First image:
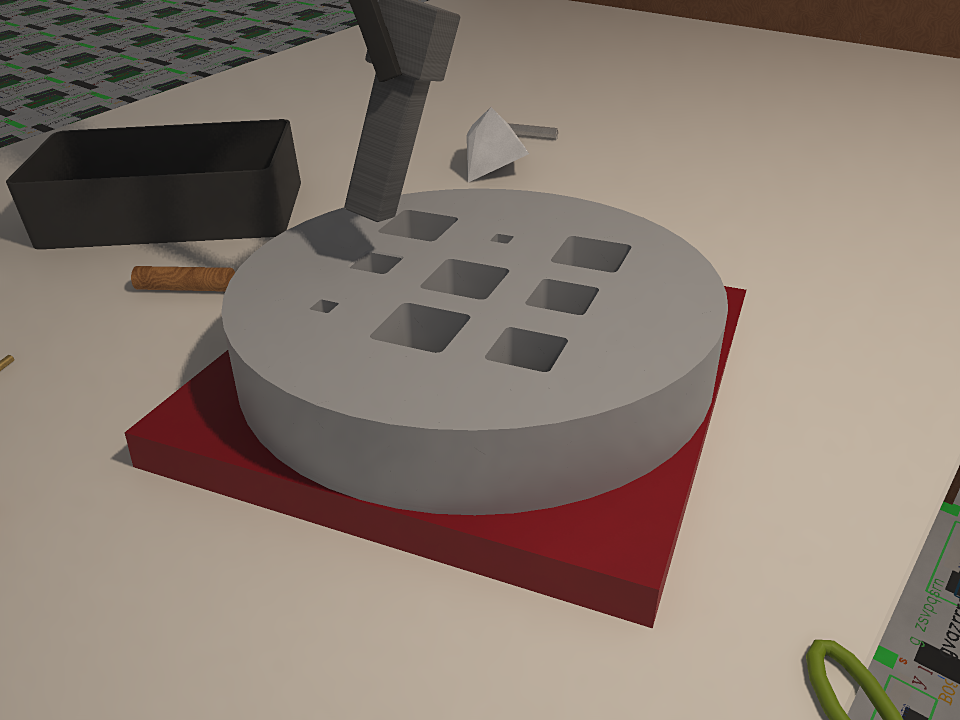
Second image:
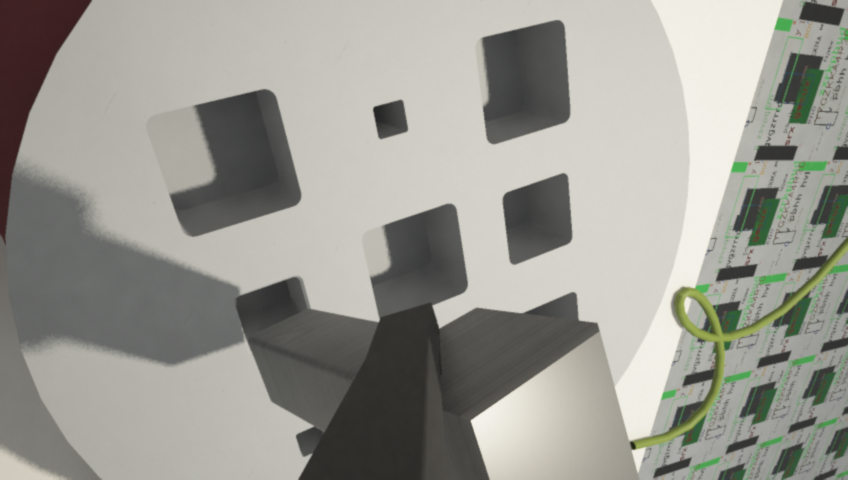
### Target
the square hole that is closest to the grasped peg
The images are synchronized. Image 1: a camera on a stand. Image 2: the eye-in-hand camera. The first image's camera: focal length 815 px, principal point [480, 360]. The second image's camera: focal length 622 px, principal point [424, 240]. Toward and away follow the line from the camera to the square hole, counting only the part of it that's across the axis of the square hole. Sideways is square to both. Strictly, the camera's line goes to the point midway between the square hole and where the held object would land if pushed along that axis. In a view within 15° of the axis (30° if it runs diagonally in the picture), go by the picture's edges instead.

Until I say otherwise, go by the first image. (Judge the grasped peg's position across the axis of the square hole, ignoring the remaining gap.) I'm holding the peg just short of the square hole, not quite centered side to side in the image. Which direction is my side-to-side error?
Leftward.
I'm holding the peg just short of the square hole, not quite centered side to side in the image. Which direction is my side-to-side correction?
Rightward.
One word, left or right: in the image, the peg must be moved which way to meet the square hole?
right
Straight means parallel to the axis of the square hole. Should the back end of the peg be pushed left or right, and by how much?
Left, 18.3°
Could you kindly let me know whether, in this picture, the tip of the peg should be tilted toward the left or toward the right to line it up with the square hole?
The tip should be tilted toward the right.
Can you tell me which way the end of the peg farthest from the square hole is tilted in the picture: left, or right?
Right
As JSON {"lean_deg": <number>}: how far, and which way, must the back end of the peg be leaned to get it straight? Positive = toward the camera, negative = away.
{"lean_deg": 6.2}
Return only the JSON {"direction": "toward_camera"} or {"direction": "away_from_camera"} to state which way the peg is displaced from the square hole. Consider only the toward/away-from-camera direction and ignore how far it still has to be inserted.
{"direction": "away_from_camera"}
